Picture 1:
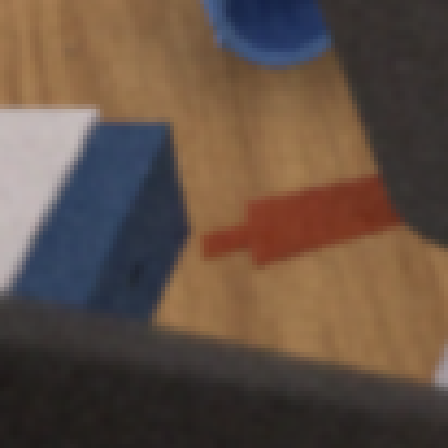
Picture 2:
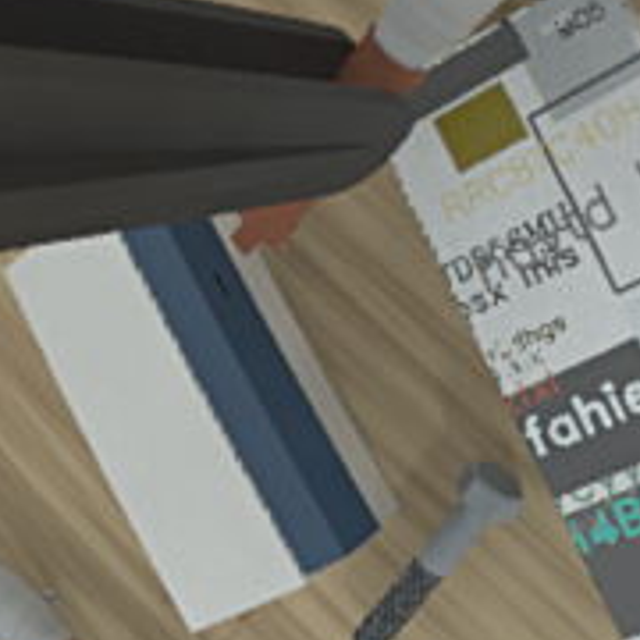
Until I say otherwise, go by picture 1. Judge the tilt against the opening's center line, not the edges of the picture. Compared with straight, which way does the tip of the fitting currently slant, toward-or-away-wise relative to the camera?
Toward the camera
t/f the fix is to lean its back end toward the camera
true
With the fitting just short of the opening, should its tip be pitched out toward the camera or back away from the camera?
Back away from the camera
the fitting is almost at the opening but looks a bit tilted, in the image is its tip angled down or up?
its tip is angled down.
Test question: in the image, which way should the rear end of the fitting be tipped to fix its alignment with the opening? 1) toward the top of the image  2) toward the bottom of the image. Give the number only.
2
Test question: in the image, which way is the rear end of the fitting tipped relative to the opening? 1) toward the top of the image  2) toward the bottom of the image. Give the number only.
1
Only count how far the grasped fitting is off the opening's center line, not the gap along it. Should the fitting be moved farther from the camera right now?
No
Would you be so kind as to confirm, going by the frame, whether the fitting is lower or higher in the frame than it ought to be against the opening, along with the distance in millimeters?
Higher, 2.6 mm
